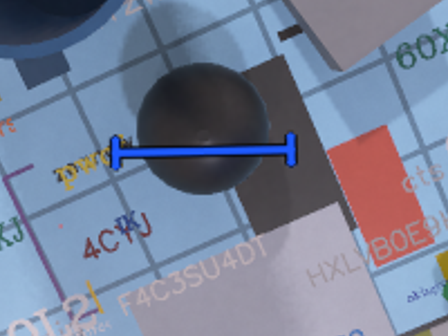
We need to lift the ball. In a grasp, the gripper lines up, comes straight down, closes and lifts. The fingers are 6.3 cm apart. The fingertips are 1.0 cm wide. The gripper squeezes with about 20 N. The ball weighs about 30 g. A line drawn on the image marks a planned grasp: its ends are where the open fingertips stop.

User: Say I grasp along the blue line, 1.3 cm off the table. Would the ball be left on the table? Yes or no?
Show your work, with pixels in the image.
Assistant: Open fingertips: [115, 153] and [291, 149]
Way in: clear.
The fingers overlap it by 3.2 cm from their tips.
Width at the pads: 4.5 cm
Once gripped, the pads press on it about 10° from head-on.
Weight: about 30 g
Center of mass: [202, 129], 0.9 cm horizontally from the middle of where it's gripped
The pads can hold that.
Answer: No
